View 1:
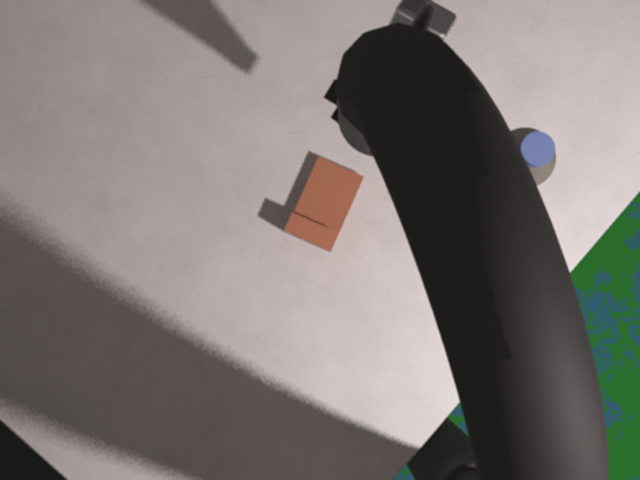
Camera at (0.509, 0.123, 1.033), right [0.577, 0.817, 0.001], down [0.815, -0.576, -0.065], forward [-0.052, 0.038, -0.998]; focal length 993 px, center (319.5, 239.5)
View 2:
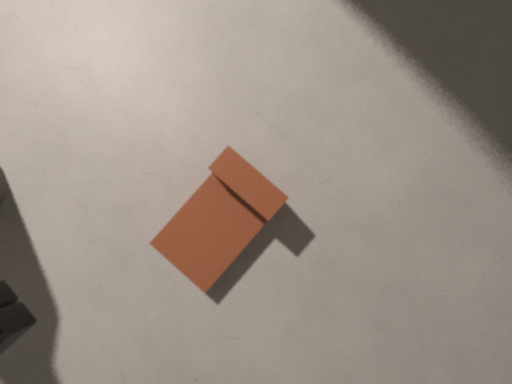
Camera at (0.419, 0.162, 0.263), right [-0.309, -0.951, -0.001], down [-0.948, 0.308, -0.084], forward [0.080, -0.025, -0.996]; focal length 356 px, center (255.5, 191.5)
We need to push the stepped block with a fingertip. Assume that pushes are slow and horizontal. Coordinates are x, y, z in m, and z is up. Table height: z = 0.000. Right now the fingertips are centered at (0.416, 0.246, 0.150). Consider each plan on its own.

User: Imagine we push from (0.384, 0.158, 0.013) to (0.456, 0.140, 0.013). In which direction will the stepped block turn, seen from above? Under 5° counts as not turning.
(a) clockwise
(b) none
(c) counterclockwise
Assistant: c

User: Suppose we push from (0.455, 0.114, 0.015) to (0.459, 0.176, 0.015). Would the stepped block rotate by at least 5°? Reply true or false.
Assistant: true
